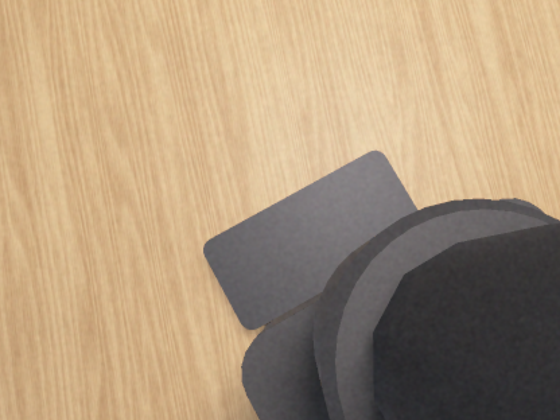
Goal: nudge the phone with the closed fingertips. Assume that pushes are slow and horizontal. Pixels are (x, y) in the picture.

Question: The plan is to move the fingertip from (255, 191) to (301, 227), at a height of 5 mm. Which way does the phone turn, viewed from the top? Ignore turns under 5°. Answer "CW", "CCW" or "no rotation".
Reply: no rotation
